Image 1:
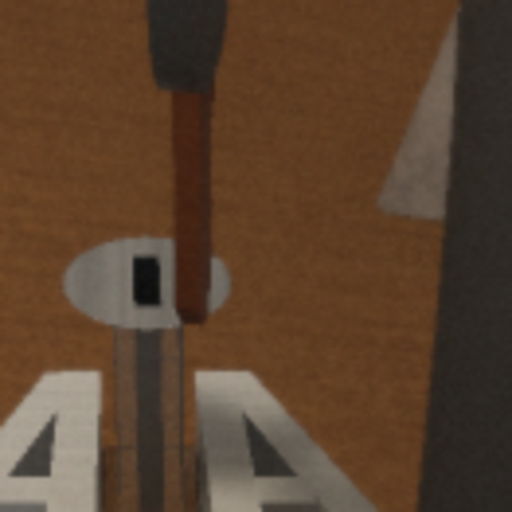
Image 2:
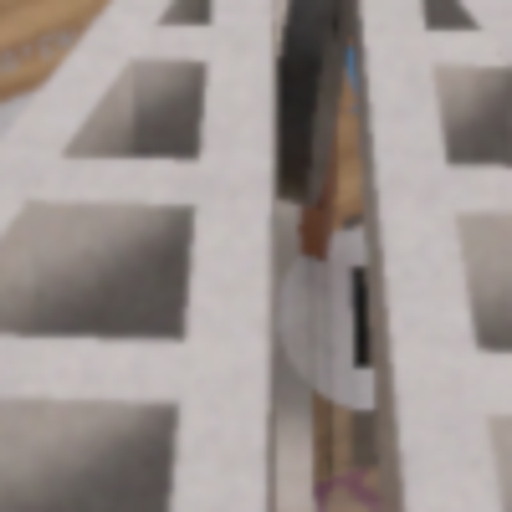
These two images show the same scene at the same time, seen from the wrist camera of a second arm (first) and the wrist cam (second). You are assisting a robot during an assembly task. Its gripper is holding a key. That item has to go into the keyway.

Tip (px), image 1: (194, 316)
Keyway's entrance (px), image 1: (146, 281)
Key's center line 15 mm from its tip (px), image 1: (194, 139)
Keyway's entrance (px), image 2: (366, 316)
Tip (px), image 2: (317, 245)
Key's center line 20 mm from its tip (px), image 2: (316, 118)
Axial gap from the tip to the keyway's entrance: 0.2 mm
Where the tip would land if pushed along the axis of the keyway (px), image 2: (317, 246)
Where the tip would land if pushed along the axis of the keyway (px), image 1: (194, 318)
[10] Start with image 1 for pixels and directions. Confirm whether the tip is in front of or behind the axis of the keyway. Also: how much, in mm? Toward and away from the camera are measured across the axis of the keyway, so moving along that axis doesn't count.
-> In front, 5.1 mm
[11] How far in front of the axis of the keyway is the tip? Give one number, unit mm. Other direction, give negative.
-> 5.1
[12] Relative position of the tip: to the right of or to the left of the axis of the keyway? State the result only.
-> Right
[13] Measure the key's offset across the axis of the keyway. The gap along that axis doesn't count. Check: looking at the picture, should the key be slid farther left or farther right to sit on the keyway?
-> Farther left
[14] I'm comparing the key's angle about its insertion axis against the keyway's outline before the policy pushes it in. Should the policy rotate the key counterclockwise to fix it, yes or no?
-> Yes.
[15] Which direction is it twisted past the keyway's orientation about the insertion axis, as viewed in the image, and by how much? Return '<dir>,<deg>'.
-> clockwise,12
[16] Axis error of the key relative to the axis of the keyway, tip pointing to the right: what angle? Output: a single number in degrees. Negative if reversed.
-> 0
